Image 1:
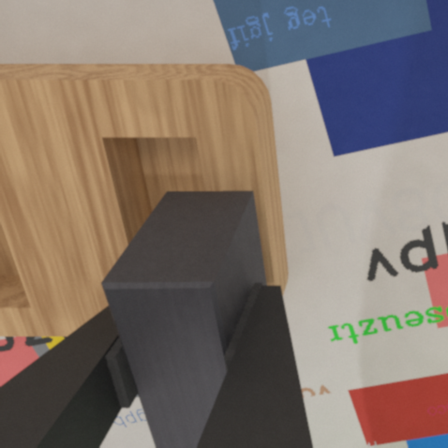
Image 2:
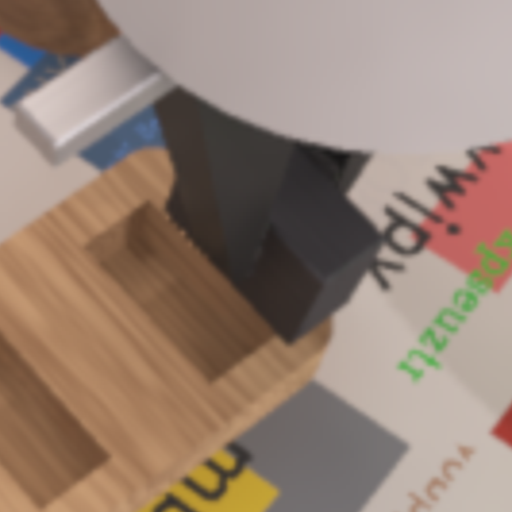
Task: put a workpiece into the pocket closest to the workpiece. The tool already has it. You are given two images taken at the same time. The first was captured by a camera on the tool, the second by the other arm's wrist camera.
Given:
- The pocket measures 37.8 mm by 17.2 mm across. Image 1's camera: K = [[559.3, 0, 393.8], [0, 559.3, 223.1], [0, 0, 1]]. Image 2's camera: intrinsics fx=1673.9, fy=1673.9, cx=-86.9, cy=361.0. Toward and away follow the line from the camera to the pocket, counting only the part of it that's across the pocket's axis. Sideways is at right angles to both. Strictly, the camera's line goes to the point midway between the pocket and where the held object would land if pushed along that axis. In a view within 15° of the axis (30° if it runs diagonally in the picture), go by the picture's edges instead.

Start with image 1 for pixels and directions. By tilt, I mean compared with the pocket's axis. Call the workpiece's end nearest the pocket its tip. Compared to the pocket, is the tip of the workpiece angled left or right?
Left.
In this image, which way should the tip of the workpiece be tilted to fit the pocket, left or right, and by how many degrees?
Right, 3 degrees
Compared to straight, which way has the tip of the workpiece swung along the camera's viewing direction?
Toward the camera
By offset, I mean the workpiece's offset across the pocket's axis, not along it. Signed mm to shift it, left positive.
13.7 mm
